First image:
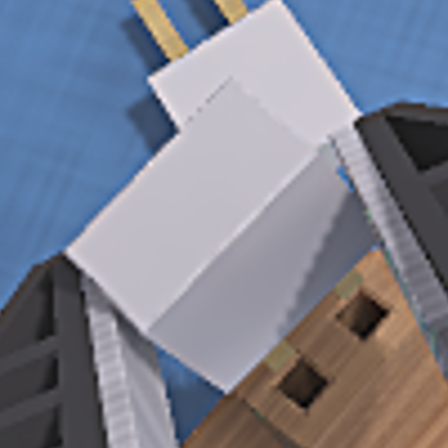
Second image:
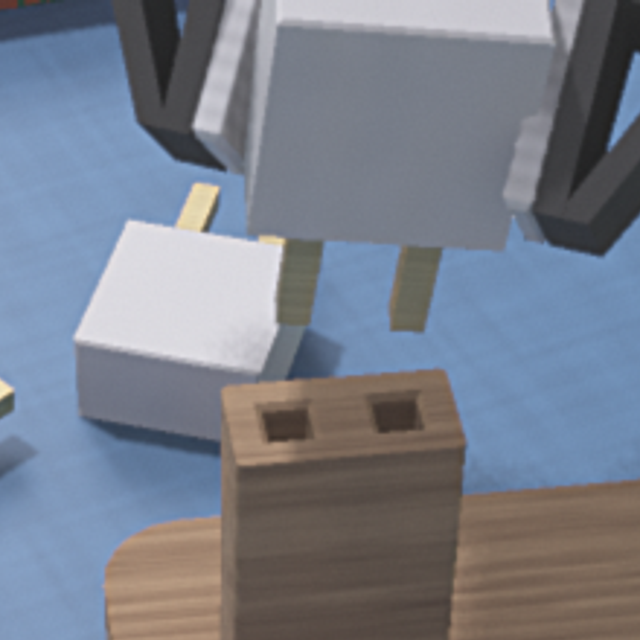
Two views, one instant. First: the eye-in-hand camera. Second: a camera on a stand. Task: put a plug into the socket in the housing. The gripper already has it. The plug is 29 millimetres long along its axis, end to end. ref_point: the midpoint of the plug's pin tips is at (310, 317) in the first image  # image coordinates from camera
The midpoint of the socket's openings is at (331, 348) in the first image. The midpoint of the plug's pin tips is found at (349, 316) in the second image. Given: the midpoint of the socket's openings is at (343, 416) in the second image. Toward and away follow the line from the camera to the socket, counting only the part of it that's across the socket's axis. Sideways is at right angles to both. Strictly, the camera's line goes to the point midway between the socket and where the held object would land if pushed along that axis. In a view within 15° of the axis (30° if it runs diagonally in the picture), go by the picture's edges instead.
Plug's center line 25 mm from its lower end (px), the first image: (206, 221)
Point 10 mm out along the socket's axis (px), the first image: (313, 318)
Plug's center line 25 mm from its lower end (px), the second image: (403, 34)
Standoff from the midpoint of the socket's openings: 10 mm
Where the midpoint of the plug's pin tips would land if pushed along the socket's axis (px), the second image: (344, 419)
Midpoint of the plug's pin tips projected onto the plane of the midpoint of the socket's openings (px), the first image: (327, 345)
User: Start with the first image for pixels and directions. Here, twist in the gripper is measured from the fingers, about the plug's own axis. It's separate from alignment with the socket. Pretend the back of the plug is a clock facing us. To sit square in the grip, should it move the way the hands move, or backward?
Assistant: It should move the way the hands move, 21.1°.
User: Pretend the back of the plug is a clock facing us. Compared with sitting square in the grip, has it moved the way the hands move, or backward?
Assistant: It has moved backward, 21.1°.
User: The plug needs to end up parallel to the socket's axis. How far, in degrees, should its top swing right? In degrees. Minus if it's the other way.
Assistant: 6.8
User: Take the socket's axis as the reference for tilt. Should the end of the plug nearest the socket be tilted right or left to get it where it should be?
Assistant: left
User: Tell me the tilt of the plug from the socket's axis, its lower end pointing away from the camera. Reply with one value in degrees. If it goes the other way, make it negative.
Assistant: -4.8
